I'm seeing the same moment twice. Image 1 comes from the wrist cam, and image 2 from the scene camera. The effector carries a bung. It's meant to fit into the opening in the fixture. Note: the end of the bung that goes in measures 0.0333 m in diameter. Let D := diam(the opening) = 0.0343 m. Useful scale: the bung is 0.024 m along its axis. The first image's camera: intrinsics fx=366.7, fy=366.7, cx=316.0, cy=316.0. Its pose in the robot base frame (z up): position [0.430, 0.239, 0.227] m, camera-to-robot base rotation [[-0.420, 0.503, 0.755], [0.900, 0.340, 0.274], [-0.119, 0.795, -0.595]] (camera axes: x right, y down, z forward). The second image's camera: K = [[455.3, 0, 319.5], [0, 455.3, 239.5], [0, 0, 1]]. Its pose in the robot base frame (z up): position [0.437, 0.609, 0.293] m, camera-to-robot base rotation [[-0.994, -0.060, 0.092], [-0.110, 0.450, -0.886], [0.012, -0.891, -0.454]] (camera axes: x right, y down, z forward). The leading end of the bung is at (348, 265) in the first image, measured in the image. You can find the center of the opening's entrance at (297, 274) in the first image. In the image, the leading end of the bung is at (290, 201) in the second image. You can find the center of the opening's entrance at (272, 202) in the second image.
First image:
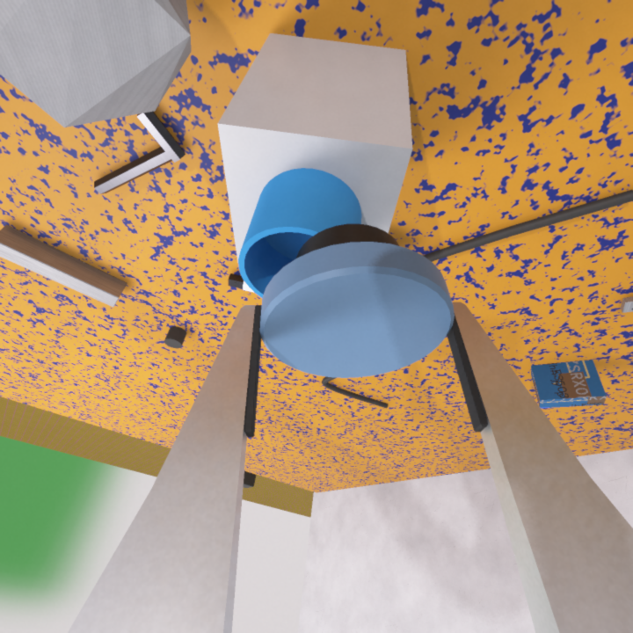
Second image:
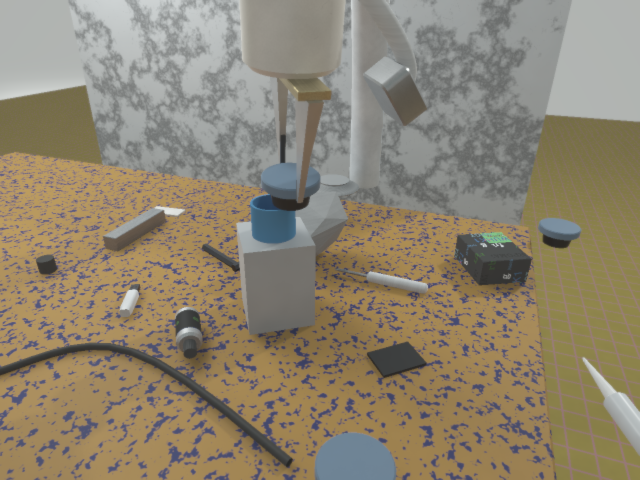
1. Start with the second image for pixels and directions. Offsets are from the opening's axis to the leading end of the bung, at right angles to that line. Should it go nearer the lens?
No
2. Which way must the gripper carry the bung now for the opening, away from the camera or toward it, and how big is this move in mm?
Away from the camera, 13 mm.
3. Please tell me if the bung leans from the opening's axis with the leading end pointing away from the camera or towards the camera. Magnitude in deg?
Away, 8°
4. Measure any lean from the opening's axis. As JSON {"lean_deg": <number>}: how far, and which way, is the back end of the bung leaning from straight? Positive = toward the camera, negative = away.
{"lean_deg": 8}
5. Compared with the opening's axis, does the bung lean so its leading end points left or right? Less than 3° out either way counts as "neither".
neither
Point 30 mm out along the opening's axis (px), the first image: (280, 355)
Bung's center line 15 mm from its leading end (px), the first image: (353, 308)
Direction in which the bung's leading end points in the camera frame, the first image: [-0.03, -0.81, 0.59]
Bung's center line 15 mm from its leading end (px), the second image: (290, 184)
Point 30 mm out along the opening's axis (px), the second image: (271, 167)
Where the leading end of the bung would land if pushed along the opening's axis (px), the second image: (290, 207)
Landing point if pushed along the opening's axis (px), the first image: (349, 252)
